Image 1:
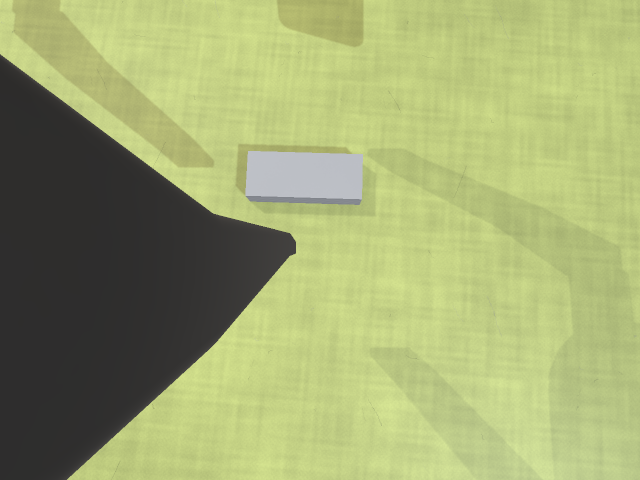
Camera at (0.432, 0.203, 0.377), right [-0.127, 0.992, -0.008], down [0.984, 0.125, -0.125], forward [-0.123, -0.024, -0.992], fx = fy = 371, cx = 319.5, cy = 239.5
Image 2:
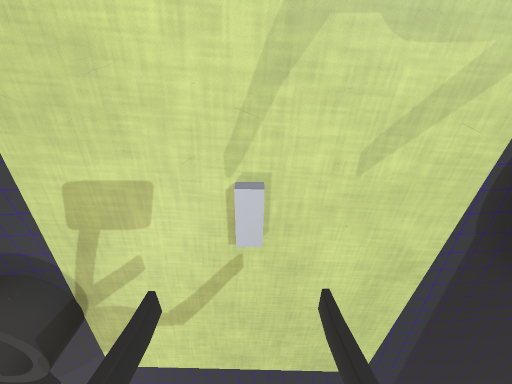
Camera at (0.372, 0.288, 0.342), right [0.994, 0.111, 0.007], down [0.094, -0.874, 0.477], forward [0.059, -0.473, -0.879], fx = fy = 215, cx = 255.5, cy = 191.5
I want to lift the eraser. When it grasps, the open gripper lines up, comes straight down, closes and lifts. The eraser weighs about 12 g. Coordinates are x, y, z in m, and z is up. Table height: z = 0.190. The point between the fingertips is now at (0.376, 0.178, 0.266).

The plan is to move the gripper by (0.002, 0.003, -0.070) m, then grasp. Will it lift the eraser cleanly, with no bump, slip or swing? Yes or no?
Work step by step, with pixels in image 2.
Open fingertips: (193, 221) and (300, 220)
Their height above the table: 0.006 m
Way in: clear.
The fingers overlap it by 0.006 m from their tips.
Width at the pads: 0.022 m
Once gripped, the pads press on it head-on.
Weight: about 12 g
Center of mass: (249, 216), 0.005 m horizontally from the middle of where it's gripped
The pads can hold that.
Answer: Yes
